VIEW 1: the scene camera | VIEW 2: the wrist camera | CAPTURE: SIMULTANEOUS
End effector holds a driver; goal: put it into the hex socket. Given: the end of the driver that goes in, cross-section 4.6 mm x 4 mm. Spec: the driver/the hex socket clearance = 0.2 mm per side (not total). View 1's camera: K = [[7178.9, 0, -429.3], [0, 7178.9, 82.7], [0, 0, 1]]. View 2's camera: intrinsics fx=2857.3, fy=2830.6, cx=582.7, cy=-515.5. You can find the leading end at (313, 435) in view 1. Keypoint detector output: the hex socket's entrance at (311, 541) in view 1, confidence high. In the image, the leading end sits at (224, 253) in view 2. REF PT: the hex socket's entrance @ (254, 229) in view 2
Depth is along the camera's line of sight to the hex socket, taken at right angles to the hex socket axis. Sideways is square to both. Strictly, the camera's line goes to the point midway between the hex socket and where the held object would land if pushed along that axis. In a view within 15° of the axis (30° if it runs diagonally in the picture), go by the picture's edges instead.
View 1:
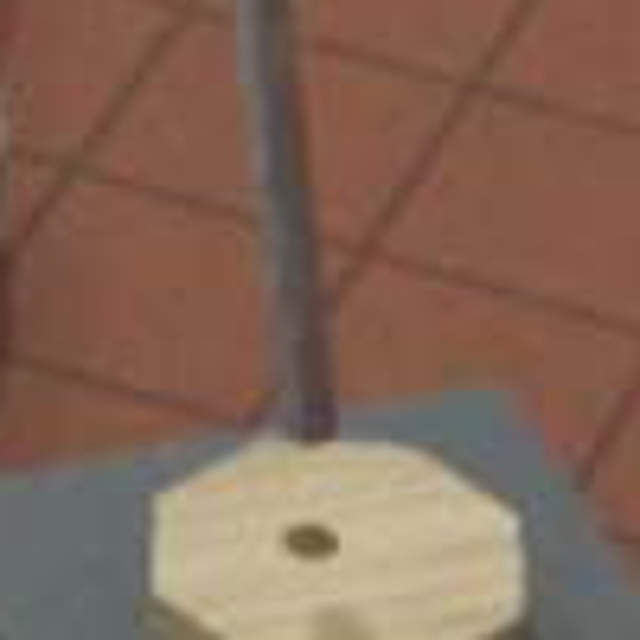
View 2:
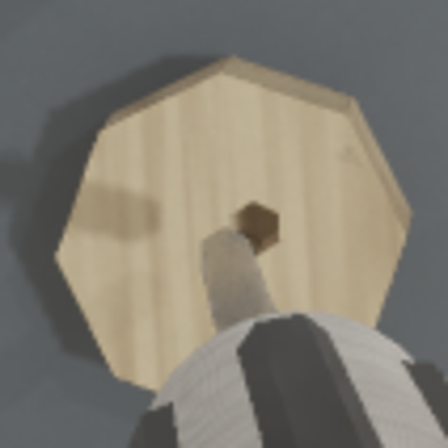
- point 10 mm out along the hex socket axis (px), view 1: (319, 443)
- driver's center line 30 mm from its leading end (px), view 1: (273, 101)
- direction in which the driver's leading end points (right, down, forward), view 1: [0.15, 0.87, 0.46]
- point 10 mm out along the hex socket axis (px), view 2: (241, 259)
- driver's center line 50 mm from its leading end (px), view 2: (257, 358)
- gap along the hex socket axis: 11.9 mm
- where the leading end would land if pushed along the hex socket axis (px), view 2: (241, 217)
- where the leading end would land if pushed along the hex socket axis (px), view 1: (303, 552)

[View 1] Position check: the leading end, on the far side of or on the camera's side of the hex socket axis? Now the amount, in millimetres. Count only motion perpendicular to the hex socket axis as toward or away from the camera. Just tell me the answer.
camera's side, 1.5 mm

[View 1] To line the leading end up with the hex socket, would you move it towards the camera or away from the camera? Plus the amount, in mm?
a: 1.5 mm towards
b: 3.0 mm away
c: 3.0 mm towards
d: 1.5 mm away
d

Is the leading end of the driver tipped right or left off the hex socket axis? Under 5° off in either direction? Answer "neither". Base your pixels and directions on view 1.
right

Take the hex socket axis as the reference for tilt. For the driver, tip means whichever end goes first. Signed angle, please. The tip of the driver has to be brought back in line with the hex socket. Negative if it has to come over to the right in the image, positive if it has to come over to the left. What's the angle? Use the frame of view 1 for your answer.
10.1°

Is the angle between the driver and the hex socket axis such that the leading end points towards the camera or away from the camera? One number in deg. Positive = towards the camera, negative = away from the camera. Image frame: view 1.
6.5

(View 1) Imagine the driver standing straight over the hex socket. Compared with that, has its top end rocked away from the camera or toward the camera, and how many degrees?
Away from the camera, 6.5 degrees.

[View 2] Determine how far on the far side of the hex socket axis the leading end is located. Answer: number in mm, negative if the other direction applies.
-0.5

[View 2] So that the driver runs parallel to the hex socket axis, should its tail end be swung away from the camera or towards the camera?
away

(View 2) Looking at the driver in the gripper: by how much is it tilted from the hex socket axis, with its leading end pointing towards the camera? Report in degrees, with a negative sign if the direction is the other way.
-10.4
